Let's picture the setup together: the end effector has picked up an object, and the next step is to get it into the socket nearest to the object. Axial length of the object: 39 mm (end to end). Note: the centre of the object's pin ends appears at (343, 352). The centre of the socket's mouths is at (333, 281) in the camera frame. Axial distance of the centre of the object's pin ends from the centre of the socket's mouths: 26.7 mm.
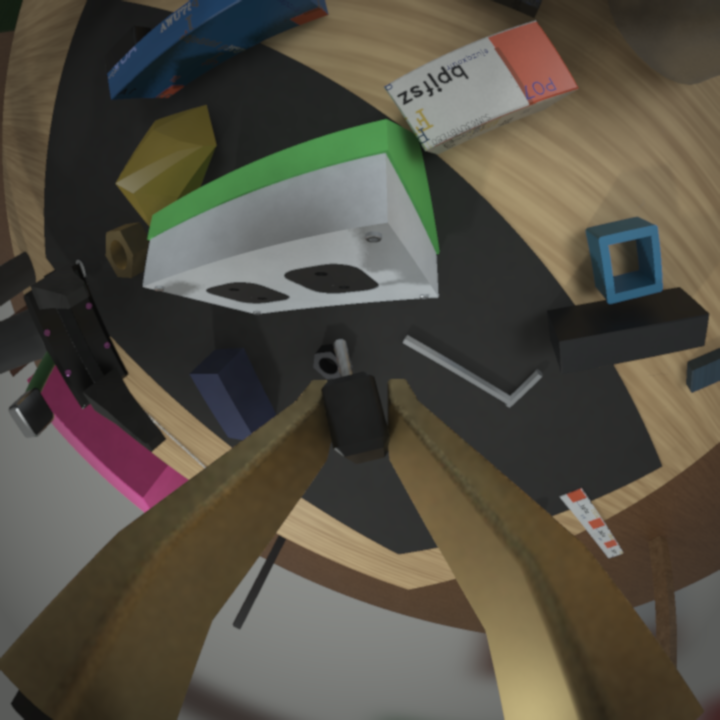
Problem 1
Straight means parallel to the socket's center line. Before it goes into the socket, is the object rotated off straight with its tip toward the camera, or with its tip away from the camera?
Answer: It's rotated with its tip away from the camera.
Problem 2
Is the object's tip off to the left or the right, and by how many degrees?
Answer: The left, 12°
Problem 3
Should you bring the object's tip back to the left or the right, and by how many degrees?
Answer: The right, 12°
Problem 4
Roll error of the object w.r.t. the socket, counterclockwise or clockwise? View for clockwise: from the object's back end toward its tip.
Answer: clockwise
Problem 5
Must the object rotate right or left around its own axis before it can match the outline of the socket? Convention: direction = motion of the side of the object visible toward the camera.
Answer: left
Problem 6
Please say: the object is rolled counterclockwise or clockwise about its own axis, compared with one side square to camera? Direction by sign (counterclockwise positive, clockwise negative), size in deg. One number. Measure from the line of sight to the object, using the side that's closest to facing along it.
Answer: 3
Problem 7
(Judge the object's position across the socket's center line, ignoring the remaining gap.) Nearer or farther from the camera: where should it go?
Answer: nearer
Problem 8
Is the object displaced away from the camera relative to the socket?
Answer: Yes
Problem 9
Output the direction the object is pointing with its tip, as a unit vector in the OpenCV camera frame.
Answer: [-0.22, -0.89, 0.39]
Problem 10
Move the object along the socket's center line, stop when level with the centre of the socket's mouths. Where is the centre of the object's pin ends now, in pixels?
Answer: (343, 283)
